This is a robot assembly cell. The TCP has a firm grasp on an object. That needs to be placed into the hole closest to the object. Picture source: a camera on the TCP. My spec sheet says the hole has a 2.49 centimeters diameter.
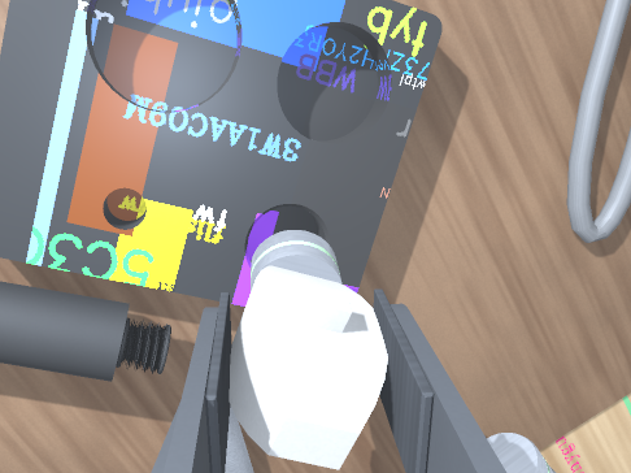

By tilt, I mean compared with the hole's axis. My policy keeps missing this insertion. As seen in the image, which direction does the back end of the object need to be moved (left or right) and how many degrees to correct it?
Right, 9 degrees
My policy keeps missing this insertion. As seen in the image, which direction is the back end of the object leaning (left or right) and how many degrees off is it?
Left, 9 degrees
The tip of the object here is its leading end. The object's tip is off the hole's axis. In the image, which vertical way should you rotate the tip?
Down
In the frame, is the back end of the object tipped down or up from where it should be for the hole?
down
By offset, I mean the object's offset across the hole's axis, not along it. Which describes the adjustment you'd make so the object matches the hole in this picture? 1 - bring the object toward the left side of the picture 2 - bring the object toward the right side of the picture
2
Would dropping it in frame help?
No
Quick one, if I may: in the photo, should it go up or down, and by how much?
Up, 1.3 mm
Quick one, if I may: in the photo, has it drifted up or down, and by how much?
Down, 1.3 mm
